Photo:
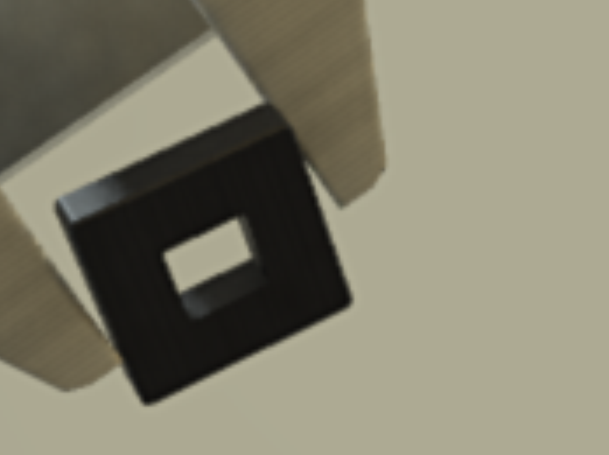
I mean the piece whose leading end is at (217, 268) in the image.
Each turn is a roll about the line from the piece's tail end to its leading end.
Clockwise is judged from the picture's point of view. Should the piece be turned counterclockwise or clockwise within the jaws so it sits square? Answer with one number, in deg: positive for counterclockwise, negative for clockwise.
11
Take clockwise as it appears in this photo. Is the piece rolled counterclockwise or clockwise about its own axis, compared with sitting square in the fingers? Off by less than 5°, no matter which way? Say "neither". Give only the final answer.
Clockwise
